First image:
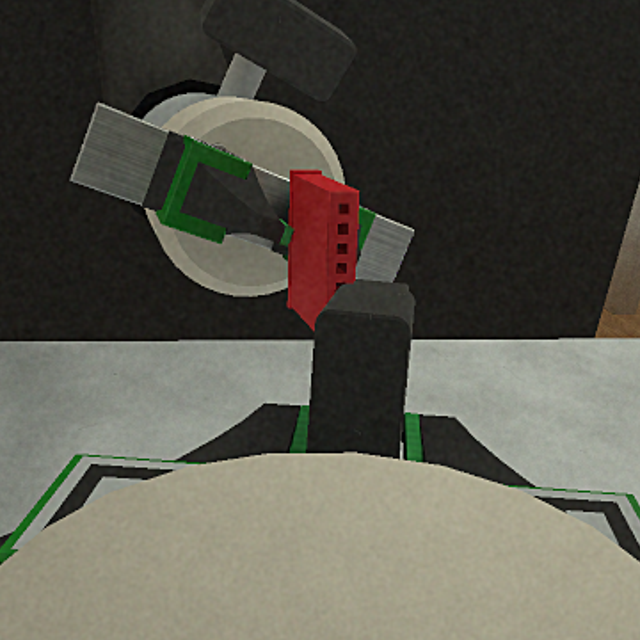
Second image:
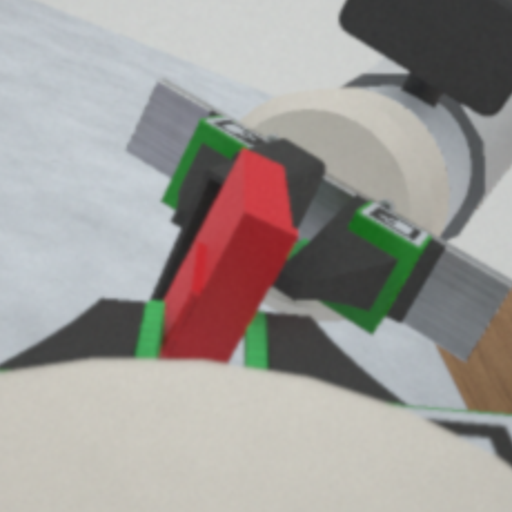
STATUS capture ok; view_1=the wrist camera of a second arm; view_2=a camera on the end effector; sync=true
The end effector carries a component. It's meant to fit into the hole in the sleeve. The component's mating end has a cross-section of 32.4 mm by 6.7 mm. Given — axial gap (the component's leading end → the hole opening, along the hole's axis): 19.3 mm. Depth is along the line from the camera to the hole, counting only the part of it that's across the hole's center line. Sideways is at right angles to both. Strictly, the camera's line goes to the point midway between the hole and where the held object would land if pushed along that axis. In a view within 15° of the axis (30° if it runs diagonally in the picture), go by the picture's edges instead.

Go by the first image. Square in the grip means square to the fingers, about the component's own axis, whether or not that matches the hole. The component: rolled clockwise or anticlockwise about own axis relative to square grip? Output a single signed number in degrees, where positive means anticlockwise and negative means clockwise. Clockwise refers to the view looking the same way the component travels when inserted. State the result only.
-21
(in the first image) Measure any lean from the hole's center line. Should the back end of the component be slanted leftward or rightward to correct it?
It should be slanted rightward.
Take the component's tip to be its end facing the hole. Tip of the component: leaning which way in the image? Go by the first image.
Right
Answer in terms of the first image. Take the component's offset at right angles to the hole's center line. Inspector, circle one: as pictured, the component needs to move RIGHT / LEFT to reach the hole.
Right
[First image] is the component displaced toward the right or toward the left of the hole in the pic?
toward the left
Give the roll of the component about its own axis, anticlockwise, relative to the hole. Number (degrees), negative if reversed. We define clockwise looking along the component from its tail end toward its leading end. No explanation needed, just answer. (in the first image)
-3
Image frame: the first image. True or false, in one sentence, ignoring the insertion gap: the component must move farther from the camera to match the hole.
True, it must move farther from the camera.
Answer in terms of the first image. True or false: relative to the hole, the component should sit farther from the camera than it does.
True
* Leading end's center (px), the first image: [341, 268]
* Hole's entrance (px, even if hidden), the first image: [373, 375]
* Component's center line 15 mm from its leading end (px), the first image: [319, 251]
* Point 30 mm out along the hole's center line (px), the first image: [385, 334]
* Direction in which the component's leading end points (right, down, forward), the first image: [0.38, 0.28, -0.88]
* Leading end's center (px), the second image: [216, 246]
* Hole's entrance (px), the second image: [192, 263]
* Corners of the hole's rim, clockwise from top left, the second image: [210, 177], [242, 198], [175, 345], [145, 322]
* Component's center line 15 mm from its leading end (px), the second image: [213, 290]
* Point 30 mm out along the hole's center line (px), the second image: [92, 313]
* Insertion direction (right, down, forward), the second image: [0.48, -0.13, 0.87]
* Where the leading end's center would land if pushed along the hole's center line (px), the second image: [270, 219]
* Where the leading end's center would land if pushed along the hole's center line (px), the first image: [326, 285]
